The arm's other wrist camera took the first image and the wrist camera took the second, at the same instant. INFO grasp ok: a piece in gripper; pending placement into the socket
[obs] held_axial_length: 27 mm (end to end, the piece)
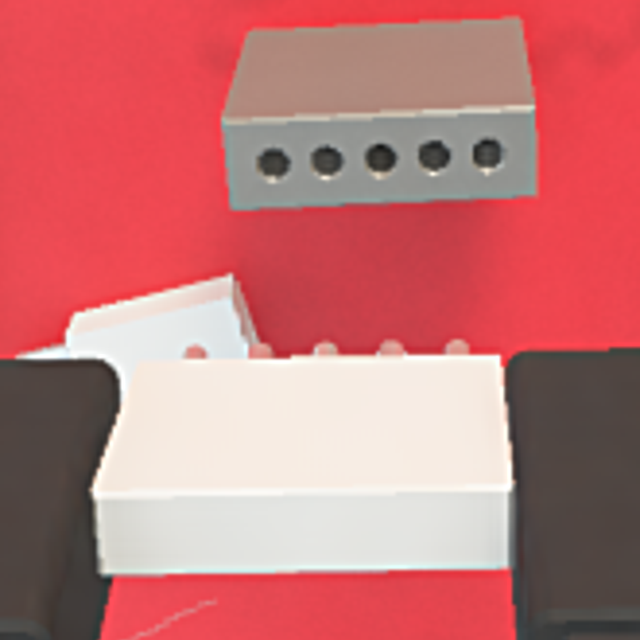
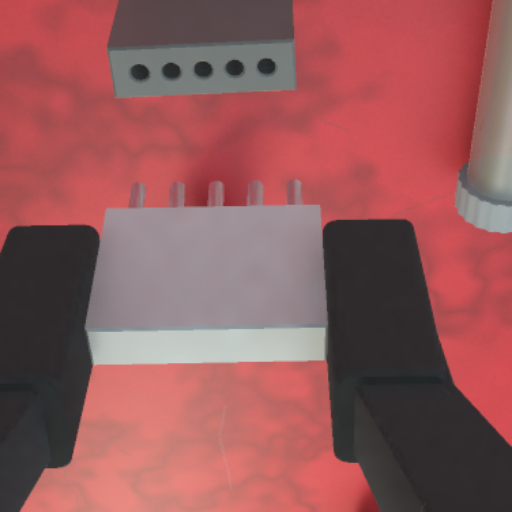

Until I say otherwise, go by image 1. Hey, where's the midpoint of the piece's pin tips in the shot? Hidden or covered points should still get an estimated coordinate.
(326, 353)
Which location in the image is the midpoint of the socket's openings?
(380, 160)
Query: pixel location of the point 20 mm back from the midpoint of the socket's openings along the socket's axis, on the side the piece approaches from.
(375, 247)
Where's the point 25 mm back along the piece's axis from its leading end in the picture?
(306, 515)
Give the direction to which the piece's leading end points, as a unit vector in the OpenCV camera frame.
[-0.01, -0.38, 0.92]
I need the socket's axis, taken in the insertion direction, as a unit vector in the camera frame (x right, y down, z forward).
[-0.01, -0.43, 0.90]
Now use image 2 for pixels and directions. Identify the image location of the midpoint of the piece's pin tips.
(216, 186)
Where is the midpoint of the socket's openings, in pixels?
(202, 70)
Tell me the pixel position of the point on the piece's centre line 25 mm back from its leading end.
(208, 331)
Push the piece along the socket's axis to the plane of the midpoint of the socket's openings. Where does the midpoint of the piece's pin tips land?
(224, 56)
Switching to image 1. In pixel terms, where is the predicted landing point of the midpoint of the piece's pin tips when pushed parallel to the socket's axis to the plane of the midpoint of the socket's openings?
(344, 185)
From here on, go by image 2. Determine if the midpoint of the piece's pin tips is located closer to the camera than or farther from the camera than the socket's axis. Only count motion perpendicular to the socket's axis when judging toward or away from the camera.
Closer
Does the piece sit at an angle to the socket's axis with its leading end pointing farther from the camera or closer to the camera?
Closer
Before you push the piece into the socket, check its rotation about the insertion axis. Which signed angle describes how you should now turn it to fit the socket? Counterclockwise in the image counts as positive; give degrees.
+1.8°
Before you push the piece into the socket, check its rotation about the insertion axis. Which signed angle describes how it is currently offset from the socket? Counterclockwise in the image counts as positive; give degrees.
-1.8°
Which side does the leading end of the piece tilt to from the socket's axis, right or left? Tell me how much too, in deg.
Left, 0.3°
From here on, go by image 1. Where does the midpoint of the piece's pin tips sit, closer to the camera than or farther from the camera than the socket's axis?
Farther
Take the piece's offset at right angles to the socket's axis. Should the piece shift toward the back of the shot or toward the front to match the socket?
Toward the front
